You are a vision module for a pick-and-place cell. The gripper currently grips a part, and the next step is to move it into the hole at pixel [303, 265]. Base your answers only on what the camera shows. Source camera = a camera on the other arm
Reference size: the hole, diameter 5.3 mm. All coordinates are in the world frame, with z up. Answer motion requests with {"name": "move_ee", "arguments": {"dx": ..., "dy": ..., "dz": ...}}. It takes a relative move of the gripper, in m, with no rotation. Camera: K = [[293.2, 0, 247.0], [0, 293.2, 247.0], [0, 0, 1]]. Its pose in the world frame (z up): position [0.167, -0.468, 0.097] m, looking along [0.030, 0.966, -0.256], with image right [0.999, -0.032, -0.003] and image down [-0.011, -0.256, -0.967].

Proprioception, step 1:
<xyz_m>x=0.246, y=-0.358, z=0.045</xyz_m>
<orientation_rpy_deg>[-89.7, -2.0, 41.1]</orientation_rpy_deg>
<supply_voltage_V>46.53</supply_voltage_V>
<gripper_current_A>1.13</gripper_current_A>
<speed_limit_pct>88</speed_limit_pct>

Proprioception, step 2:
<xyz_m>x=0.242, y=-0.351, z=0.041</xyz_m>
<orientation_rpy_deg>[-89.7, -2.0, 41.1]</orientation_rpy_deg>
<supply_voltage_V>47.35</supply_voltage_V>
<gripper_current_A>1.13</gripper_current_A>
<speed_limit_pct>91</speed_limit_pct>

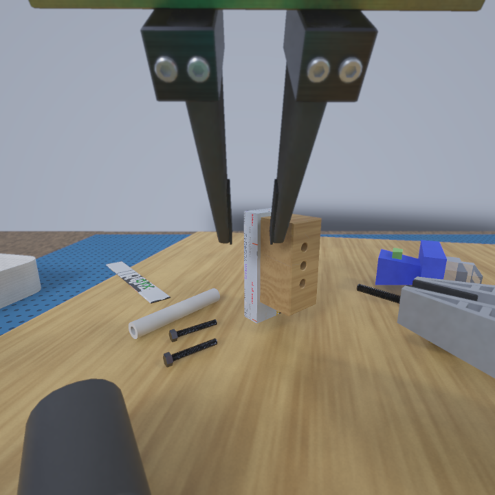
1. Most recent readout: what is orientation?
[-89.7, -2.0, 41.1]
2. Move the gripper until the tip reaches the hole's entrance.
{"name": "move_ee", "arguments": {"dx": -0.022, "dy": 0.025, "dz": 0.003}}
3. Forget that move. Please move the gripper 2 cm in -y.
{"name": "move_ee", "arguments": {"dx": 0.000, "dy": -0.020, "dz": 0.000}}
